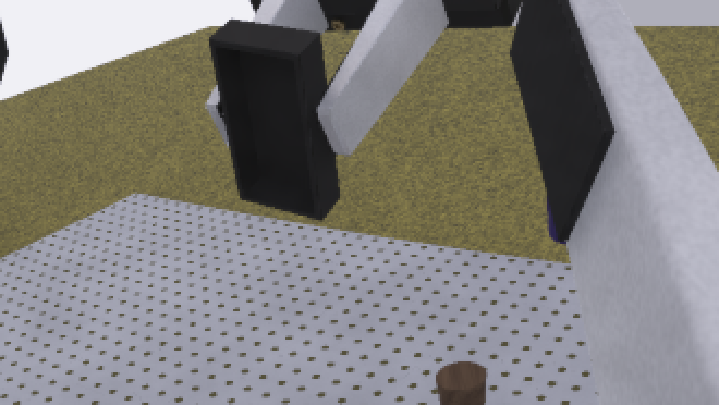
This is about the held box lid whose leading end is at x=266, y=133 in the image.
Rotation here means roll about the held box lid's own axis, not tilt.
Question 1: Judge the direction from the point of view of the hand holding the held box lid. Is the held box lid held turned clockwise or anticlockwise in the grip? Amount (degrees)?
anticlockwise, 10 degrees
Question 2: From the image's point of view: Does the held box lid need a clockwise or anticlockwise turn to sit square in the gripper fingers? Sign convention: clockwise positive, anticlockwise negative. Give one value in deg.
-10
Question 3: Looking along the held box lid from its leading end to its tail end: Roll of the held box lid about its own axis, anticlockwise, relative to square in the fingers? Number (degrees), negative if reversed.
-10
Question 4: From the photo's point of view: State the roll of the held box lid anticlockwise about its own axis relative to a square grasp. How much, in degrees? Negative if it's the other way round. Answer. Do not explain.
-10
